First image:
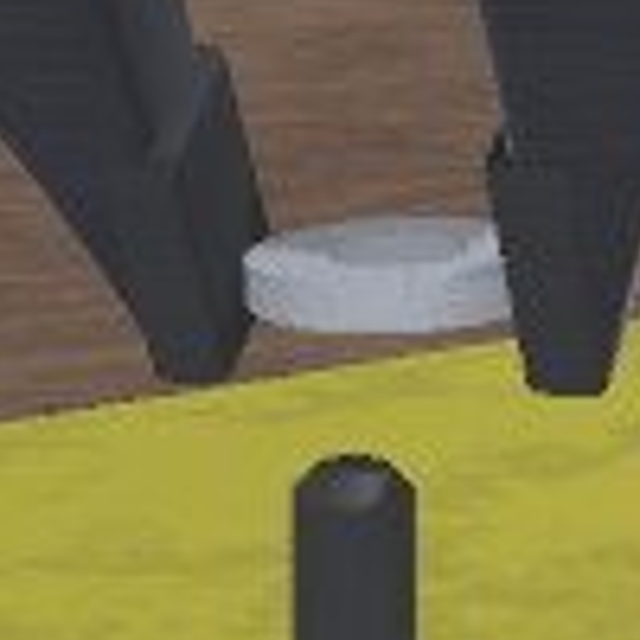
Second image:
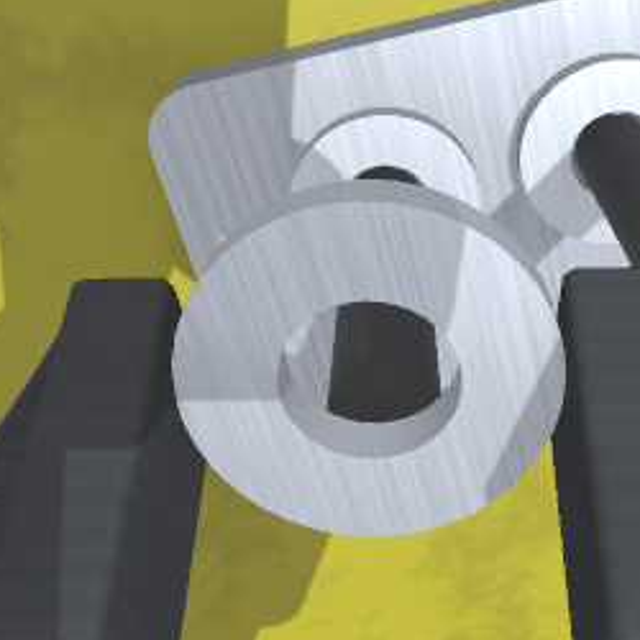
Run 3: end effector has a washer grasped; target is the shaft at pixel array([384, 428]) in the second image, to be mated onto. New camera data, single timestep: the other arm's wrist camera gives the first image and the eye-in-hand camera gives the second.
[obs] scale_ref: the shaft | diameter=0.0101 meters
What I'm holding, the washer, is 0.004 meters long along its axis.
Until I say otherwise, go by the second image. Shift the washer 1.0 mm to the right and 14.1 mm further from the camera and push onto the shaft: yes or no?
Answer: No. Swing the washer's rear end 2° to the right, pivoting on its leading end. Then make that move, and push it straight on.
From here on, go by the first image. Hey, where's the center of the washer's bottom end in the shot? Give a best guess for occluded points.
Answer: x=400, y=297
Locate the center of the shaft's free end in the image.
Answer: x=352, y=465
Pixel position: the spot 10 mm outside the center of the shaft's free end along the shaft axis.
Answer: x=350, y=345
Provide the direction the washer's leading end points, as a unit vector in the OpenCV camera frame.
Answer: [0.04, 0.97, 0.25]
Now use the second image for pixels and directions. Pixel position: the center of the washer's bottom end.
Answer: x=372, y=350
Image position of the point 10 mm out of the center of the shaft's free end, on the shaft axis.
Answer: x=384, y=508
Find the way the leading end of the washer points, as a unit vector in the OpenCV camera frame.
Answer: [-0.01, -0.40, 0.91]
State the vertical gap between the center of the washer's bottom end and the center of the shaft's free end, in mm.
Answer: 10.5
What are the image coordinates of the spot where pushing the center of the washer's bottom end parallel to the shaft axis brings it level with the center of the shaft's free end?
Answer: x=374, y=281
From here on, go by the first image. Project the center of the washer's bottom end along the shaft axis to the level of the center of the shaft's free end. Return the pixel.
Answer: x=401, y=419
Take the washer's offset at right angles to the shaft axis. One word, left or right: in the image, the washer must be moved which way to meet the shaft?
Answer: left
